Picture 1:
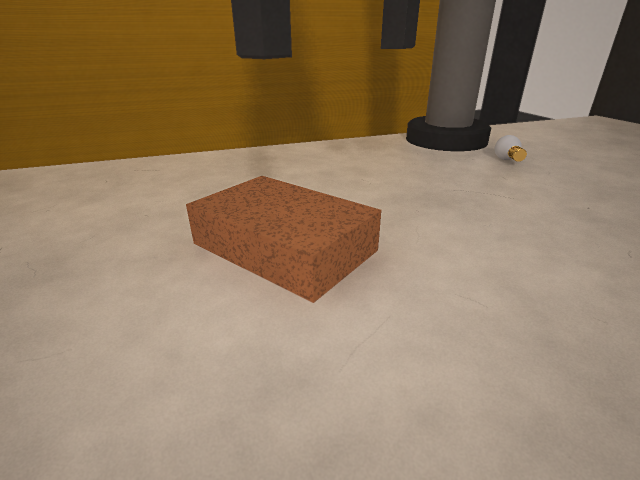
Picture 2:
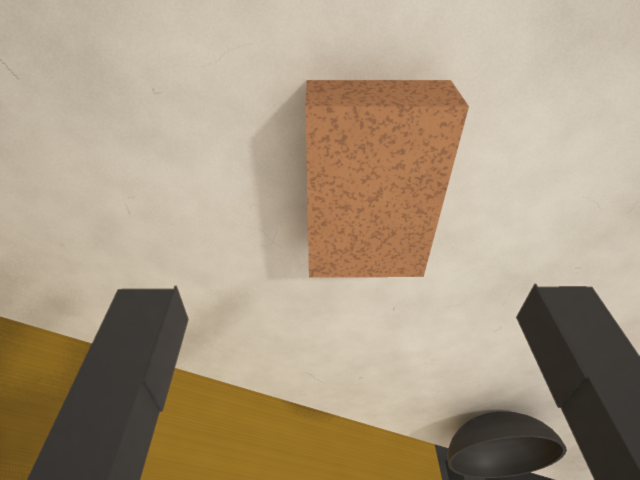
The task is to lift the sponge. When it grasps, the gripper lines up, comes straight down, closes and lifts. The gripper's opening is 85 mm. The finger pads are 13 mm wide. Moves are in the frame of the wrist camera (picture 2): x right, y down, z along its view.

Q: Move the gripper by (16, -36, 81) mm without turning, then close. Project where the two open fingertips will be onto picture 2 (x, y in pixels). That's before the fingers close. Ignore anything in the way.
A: (280, 195) and (468, 195)

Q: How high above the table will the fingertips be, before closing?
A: 18 mm

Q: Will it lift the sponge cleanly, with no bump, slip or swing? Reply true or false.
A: true

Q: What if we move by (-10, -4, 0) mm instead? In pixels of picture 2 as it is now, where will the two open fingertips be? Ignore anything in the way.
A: (142, 288) and (484, 286)

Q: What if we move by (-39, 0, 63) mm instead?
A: (140, 278) and (350, 277)

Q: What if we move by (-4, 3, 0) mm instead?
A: (167, 314) and (508, 312)

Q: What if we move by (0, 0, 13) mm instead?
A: (198, 295) and (501, 294)
